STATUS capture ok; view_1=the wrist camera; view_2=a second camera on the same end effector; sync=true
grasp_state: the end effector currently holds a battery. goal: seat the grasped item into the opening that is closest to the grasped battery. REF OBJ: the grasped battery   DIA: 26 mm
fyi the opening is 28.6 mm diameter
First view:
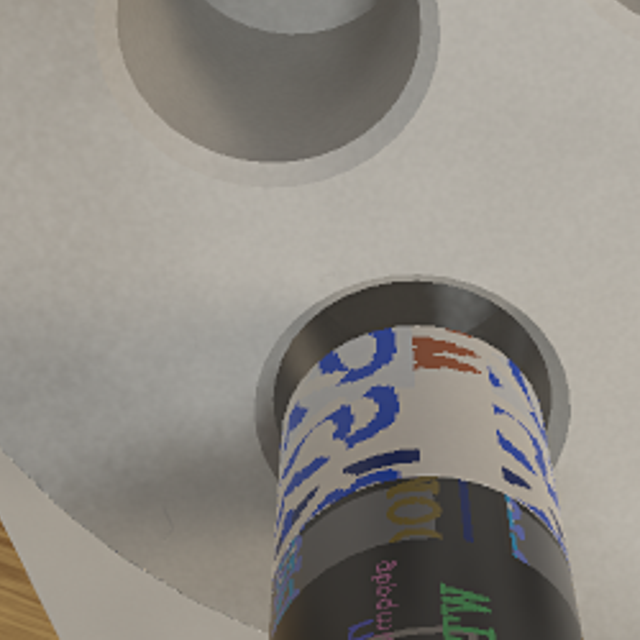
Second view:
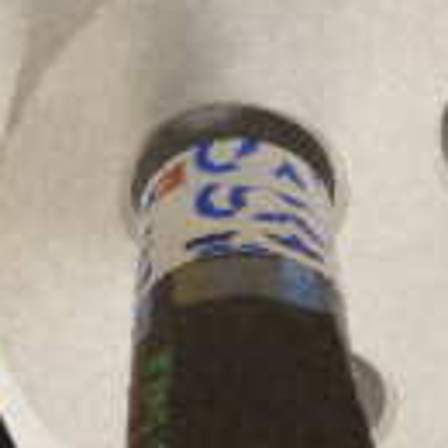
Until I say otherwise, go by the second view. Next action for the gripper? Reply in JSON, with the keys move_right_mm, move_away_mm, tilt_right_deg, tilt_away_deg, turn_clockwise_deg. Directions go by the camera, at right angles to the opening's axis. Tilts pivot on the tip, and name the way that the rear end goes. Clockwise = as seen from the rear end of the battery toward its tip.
{"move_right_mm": 0.0, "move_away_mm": 0.0, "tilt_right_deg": 0, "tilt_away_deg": -2, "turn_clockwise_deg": 0}
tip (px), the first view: x=413, y=436
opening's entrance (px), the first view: x=412, y=413
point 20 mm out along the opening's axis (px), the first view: x=414, y=546
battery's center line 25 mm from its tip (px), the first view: x=423, y=617
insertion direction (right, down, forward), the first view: [-0.02, -0.33, 0.94]
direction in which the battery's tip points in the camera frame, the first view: [-0.05, -0.33, 0.94]
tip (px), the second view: x=235, y=216
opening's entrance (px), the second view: x=234, y=200
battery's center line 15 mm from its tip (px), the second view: x=238, y=288
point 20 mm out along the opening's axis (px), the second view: x=239, y=291
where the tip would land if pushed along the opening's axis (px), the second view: x=234, y=200
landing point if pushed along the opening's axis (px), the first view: x=412, y=413
